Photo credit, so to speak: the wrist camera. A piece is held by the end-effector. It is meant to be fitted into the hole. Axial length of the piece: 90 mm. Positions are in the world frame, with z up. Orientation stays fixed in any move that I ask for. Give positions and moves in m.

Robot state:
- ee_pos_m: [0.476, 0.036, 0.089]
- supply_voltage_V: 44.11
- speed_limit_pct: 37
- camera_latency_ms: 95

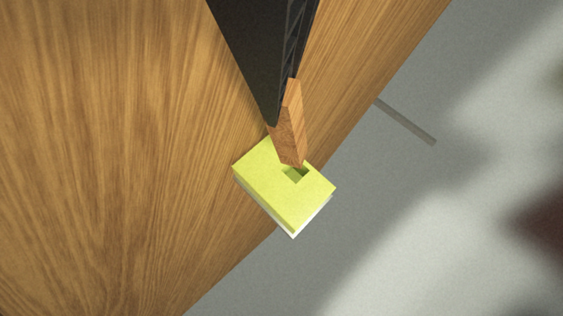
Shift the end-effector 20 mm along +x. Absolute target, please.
[0.496, 0.036, 0.089]
